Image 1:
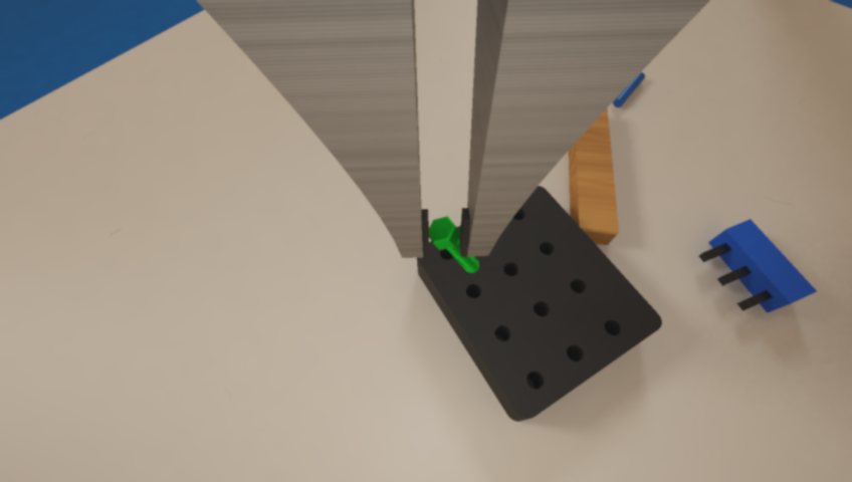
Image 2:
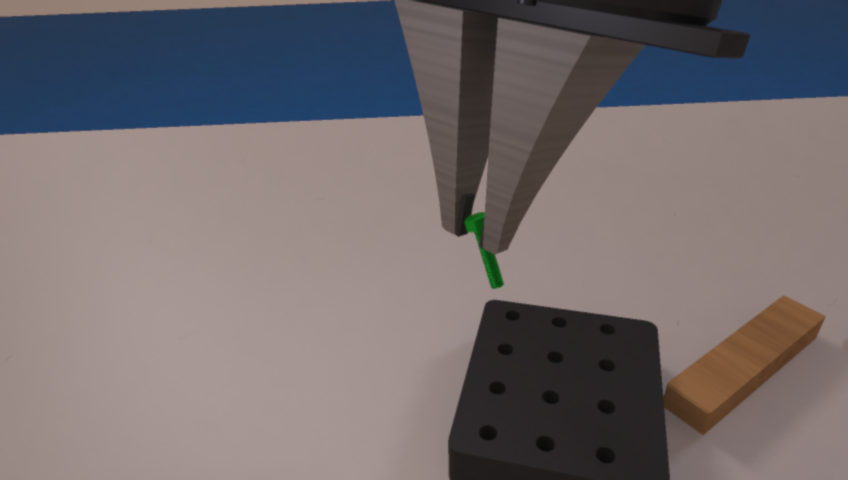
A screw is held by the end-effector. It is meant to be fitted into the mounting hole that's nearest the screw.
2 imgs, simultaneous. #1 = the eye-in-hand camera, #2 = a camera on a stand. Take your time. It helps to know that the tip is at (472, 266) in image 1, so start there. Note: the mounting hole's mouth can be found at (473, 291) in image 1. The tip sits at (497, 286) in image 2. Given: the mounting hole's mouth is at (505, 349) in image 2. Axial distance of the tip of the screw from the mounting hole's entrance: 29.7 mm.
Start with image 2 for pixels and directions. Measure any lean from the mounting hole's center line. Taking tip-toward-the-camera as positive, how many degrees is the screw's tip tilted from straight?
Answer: 17 degrees
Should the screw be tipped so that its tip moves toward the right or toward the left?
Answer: Its tip should move toward the left.
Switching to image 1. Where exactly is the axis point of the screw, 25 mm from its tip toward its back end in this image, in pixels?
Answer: (442, 231)
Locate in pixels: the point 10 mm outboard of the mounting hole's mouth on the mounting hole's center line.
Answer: (476, 281)
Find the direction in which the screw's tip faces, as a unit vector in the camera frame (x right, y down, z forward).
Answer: [0.43, 0.44, 0.79]
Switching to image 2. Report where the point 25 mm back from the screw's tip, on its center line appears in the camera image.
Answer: (477, 219)
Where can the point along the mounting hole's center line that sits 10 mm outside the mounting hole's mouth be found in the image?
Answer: (506, 329)
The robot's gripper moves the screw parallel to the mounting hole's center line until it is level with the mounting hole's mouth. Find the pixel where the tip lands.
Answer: (494, 348)
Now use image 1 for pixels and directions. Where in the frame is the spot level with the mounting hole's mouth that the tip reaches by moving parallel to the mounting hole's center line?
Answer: (465, 296)
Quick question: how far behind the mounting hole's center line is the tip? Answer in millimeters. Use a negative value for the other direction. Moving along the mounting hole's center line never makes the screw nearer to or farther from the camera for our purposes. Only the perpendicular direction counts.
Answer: -3.2
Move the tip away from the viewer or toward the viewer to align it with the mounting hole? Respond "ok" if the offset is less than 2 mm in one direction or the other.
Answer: away
